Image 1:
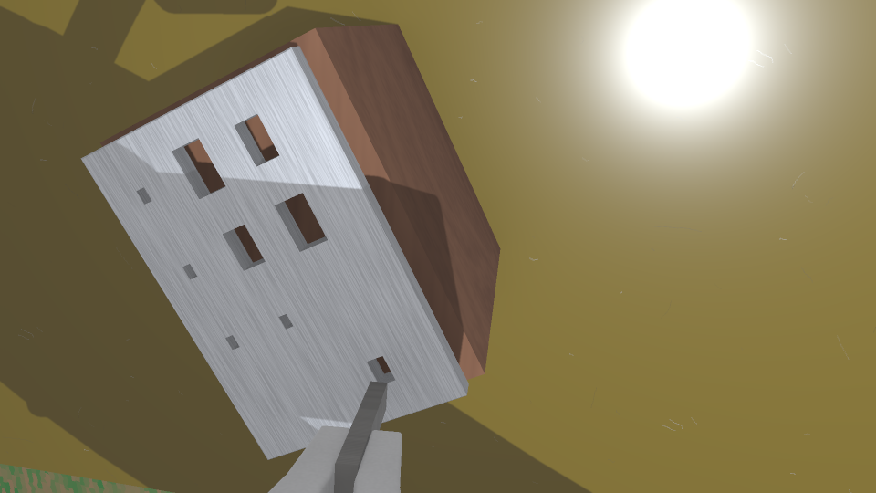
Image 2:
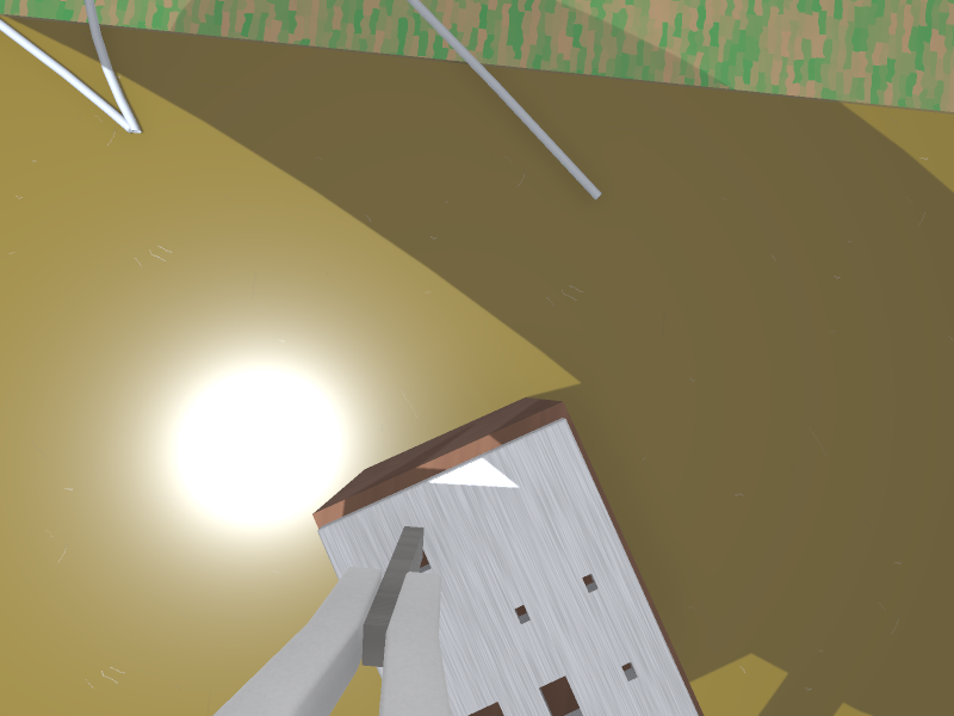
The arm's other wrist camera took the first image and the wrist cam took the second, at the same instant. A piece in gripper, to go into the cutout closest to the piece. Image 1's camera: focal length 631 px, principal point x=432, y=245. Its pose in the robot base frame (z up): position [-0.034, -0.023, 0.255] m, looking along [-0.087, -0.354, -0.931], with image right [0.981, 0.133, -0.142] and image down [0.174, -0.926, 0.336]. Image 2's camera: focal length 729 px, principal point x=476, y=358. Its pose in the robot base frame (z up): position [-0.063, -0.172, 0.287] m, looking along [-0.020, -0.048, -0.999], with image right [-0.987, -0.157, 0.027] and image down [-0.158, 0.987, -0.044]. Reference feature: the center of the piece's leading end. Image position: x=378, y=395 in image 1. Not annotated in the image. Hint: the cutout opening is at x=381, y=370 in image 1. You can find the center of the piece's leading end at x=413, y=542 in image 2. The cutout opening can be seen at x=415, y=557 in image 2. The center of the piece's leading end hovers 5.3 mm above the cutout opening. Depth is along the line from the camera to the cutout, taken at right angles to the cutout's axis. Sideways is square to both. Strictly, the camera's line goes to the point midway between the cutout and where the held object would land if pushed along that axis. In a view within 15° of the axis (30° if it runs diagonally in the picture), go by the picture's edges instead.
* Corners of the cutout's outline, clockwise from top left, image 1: x=366, y=361, x=382, y=355, x=395, y=380, x=379, y=385
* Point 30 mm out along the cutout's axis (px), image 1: x=355, y=432
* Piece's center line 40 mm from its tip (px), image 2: x=384, y=621
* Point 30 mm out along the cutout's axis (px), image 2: x=407, y=588
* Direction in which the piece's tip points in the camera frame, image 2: [0.06, -0.15, 0.99]
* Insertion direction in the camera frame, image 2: [-0.03, 0.04, 1.00]
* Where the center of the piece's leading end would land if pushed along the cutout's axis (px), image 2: x=414, y=538
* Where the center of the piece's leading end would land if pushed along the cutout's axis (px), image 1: x=382, y=385
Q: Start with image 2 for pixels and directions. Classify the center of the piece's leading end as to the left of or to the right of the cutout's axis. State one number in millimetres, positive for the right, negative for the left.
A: -0.1
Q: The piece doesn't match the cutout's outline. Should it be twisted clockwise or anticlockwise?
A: anticlockwise
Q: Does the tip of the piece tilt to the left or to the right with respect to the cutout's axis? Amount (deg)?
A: Right, 4.9°
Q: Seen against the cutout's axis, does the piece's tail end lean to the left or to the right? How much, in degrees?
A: Left, 4.9°
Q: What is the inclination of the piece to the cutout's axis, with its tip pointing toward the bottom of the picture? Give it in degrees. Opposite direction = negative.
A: -11.1
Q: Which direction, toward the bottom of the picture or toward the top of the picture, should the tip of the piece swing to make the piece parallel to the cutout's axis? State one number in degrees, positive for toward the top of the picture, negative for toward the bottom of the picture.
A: -11.1
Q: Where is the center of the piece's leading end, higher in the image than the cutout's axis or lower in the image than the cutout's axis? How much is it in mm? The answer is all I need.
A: Higher, 5.0 mm
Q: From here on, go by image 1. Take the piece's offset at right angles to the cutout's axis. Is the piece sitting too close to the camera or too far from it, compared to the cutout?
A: Too far
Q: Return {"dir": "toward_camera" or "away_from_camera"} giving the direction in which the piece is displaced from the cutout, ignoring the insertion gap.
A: {"dir": "away_from_camera"}
